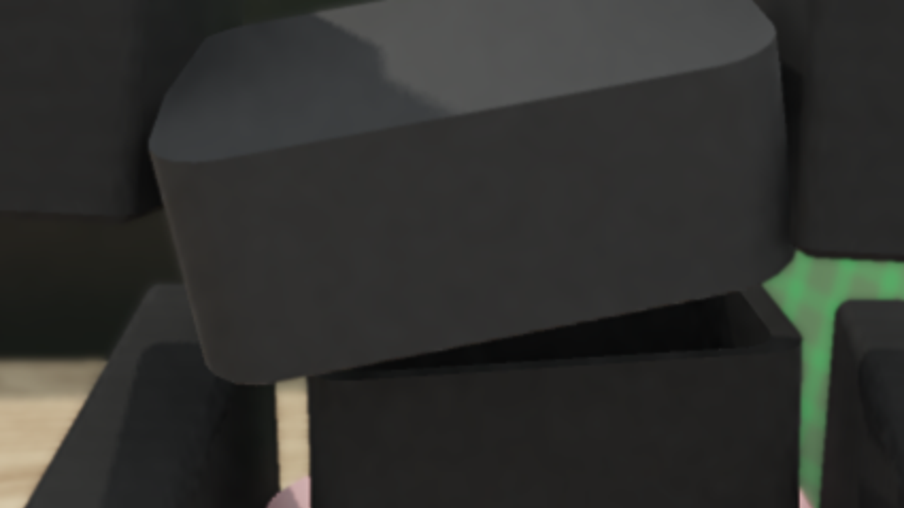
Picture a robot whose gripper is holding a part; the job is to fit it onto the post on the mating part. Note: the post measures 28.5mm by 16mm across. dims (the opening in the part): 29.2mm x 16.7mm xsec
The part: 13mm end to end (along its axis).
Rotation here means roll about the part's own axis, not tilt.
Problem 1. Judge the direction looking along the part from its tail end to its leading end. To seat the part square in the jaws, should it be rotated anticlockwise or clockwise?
clockwise
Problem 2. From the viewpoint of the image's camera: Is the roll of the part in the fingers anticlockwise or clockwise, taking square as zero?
anticlockwise
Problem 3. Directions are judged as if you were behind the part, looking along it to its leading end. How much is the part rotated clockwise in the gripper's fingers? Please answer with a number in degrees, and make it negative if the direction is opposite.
-9
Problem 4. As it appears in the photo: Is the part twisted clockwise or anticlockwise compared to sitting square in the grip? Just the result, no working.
anticlockwise
